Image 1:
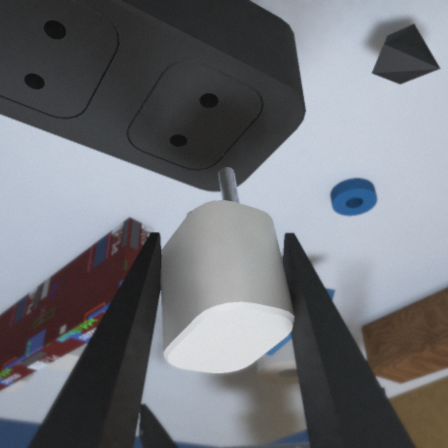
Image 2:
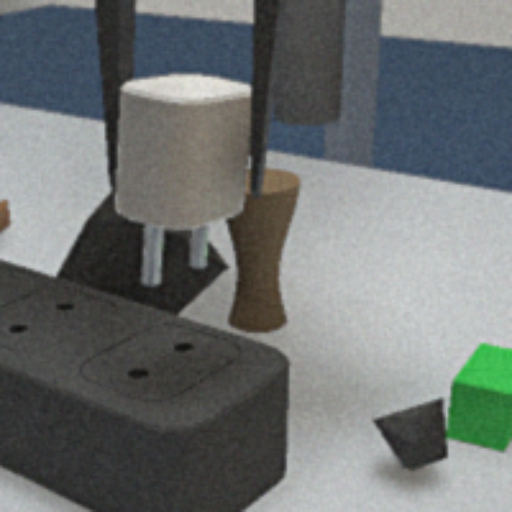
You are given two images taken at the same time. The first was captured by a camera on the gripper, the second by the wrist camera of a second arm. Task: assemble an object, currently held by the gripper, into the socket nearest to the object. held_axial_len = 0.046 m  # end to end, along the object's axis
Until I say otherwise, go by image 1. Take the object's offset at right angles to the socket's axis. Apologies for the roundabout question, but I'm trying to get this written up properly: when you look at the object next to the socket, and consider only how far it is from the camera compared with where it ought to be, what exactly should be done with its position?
Move it closer to the camera

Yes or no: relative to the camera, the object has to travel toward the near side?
Yes

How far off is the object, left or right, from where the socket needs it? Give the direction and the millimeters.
5 mm right

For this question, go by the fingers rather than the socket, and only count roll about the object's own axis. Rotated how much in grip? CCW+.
-30.0°

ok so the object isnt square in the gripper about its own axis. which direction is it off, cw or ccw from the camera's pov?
cw

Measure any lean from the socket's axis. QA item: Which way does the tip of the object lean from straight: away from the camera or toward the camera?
The tip leans 3.7° away from the camera.

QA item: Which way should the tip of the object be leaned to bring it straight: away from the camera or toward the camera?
The tip should be leaned 3.7° toward the camera.

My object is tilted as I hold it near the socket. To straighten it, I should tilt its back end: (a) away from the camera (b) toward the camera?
a

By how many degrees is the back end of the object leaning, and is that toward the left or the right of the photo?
5.6°, toward the right.

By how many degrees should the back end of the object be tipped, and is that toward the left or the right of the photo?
5.6°, toward the left.
